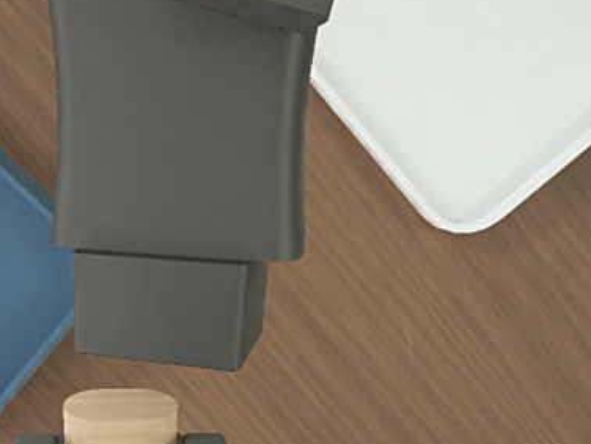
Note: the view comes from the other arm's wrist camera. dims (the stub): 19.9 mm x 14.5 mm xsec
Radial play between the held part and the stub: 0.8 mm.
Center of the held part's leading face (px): x=171, y=341
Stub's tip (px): x=120, y=404
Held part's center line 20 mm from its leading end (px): x=175, y=216
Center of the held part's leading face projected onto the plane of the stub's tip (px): x=170, y=402
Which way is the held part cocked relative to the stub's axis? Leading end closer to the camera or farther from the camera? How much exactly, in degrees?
0.2° farther
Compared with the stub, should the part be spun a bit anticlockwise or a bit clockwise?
anticlockwise
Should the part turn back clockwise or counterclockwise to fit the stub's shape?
counterclockwise
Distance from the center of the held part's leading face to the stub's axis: 8.8 mm
